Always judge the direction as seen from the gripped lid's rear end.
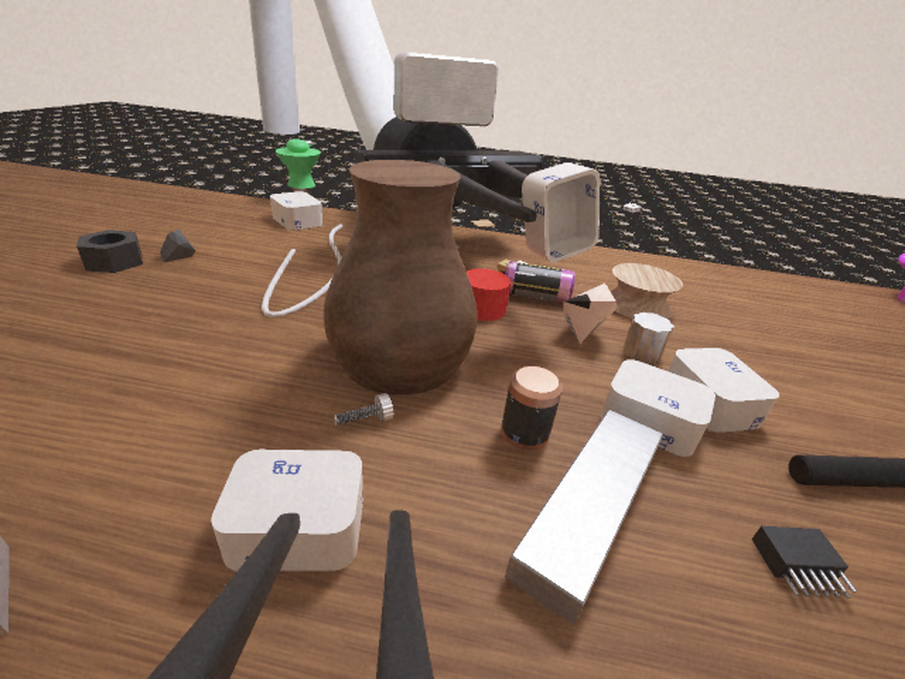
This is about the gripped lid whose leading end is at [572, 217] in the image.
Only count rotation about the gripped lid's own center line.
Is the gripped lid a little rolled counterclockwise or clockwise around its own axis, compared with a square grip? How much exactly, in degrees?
14° clockwise

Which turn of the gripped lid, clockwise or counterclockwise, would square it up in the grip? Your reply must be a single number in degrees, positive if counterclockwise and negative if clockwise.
14
